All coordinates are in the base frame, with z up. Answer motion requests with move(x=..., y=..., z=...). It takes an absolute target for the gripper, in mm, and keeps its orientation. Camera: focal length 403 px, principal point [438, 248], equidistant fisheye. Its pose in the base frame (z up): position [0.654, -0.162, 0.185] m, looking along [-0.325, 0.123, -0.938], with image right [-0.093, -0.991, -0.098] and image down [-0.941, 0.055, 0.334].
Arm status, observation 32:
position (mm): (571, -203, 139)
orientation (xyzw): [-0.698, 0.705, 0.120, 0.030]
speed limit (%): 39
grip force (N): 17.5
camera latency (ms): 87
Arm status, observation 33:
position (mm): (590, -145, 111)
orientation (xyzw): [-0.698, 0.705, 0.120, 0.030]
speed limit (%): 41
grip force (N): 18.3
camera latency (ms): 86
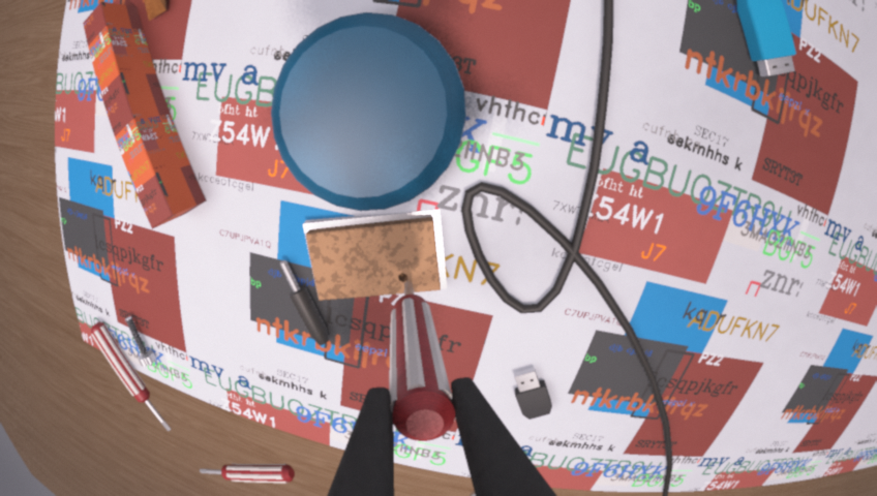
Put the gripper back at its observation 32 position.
move(x=571, y=-203, z=139)
